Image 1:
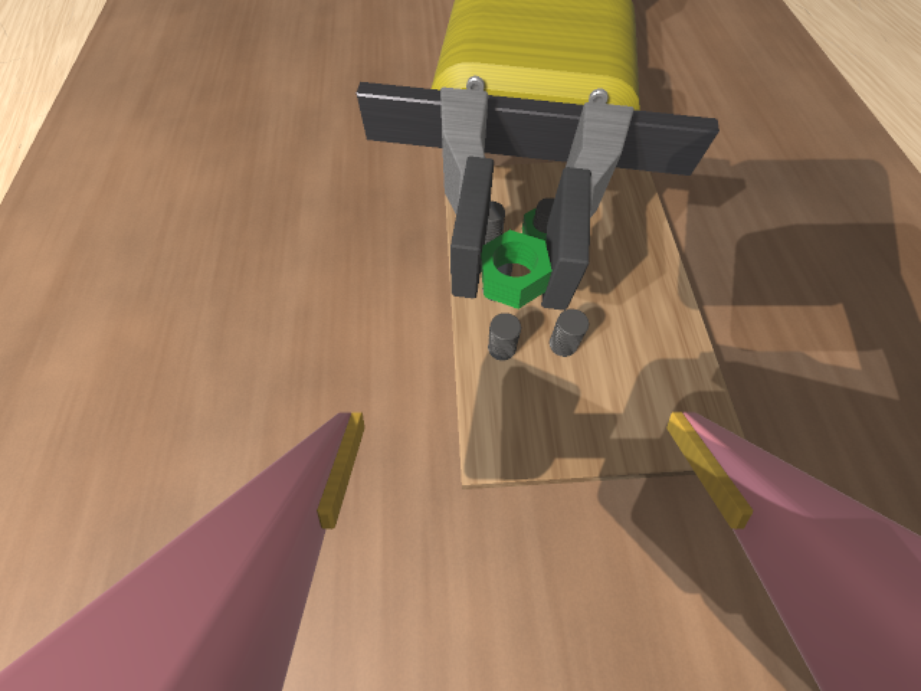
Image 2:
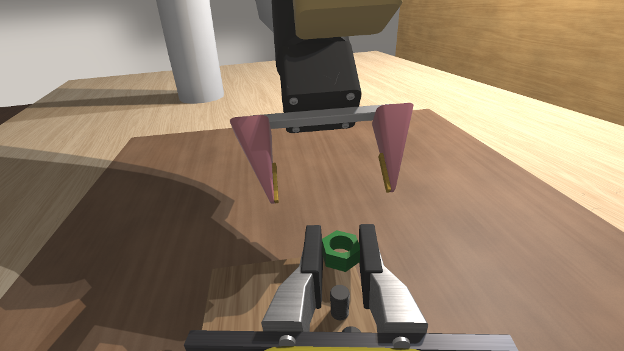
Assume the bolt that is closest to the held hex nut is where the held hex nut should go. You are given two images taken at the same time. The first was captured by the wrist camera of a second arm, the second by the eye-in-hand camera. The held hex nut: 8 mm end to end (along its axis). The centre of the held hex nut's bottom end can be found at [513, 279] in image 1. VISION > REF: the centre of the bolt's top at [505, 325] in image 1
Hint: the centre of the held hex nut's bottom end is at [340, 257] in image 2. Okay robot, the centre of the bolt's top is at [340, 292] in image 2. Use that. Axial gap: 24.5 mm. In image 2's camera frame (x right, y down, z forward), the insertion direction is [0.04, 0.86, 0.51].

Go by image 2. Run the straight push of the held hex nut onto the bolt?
Yes. It's lined up and straight, so push it straight on.
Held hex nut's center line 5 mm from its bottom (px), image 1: [514, 267]
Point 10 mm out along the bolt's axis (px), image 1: [508, 309]
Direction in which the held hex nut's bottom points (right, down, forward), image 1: [0.05, 0.46, 0.89]
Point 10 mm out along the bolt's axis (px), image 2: [340, 278]
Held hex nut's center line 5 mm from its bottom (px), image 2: [340, 249]
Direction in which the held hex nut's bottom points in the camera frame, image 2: [0.00, 0.85, 0.53]
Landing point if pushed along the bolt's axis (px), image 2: [339, 292]
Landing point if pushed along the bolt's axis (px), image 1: [505, 325]
